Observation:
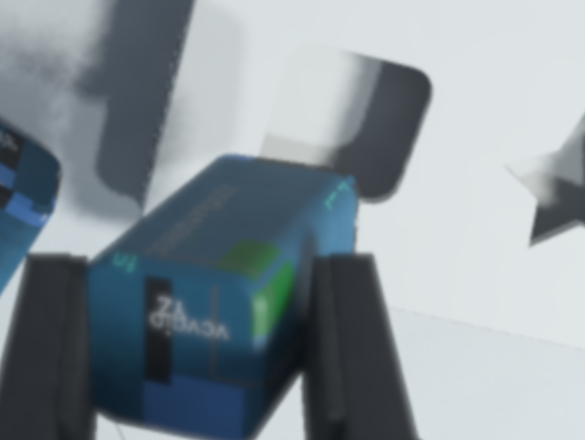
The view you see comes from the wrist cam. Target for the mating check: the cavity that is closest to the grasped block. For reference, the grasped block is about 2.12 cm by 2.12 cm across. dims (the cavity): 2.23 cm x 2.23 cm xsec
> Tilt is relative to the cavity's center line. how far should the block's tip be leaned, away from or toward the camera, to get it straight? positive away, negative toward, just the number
-10°
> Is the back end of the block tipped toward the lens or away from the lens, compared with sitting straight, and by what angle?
Toward the lens, 10°
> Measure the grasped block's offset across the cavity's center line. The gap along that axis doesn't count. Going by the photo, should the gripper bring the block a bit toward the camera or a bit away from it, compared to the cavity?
A bit toward the camera, 3.7 mm.
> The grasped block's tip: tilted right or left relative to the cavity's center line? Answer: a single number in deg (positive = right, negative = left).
19
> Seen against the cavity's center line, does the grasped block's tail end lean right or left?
left
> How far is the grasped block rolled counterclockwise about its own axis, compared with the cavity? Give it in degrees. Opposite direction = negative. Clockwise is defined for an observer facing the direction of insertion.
14
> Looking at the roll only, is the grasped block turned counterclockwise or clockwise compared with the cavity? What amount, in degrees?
14° counterclockwise
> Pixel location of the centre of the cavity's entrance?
(344, 127)
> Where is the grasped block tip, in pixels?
(281, 233)
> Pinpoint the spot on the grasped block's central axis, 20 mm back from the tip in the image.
(231, 288)
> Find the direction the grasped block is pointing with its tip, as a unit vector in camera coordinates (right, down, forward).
[0.36, -0.43, 0.83]
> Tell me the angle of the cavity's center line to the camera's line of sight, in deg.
23
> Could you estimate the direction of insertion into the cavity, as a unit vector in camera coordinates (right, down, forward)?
[0.00, -0.55, 0.84]
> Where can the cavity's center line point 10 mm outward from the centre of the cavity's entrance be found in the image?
(351, 154)
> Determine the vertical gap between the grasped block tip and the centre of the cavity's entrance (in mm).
22.7
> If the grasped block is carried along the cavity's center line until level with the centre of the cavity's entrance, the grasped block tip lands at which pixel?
(273, 165)
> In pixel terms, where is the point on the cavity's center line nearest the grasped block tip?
(361, 192)
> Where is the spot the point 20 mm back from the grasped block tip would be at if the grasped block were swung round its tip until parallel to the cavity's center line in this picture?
(290, 308)
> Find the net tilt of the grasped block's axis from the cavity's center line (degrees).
22
